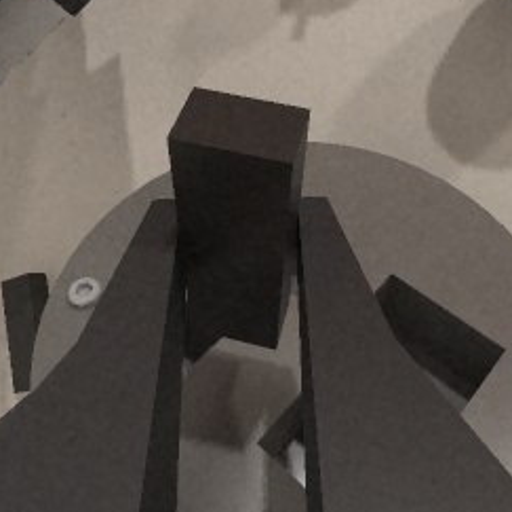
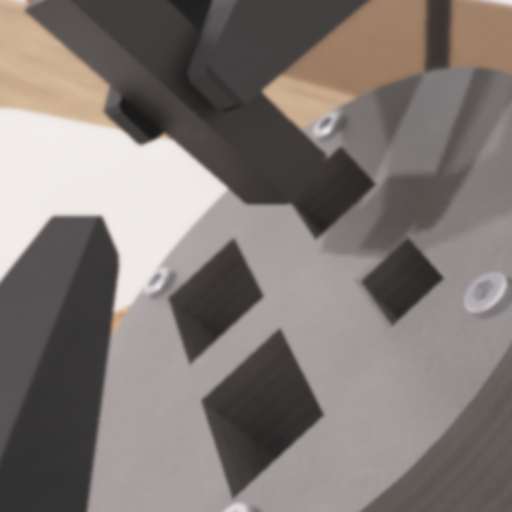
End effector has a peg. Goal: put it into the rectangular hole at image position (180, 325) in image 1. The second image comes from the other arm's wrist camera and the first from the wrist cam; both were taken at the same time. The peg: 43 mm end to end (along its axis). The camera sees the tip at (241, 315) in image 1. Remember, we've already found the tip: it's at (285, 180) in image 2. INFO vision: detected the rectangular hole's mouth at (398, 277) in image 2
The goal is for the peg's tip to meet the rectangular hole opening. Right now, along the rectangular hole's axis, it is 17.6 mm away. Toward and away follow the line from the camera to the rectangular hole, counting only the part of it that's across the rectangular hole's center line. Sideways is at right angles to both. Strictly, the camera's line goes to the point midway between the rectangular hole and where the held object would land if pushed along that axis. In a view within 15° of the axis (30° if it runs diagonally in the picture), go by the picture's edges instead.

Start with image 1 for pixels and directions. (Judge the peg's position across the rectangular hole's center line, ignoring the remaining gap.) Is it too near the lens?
Yes

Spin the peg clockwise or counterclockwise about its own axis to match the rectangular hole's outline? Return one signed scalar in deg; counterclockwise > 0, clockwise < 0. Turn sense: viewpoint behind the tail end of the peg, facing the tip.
-27

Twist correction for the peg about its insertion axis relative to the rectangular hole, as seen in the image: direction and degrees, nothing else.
clockwise 27°

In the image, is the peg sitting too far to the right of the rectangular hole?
Yes

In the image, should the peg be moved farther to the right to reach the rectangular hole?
No

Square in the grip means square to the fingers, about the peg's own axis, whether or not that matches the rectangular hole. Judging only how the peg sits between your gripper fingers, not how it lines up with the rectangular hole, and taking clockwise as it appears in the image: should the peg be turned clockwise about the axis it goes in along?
No

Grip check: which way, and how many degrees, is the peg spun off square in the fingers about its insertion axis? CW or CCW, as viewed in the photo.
CW 15°

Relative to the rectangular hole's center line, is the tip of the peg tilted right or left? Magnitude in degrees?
left, 3°

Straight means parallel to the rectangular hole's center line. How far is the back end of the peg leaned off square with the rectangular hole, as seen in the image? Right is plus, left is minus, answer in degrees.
3°
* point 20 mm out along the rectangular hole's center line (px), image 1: (166, 269)
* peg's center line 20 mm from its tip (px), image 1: (240, 243)
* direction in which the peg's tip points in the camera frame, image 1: [-0.03, 0.63, 0.77]
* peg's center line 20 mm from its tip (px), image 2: (190, 93)
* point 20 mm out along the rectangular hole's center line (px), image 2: (314, 192)
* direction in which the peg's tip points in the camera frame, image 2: [0.61, 0.59, 0.53]
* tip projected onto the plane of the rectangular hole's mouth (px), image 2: (355, 250)
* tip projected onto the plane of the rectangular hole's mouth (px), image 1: (244, 361)
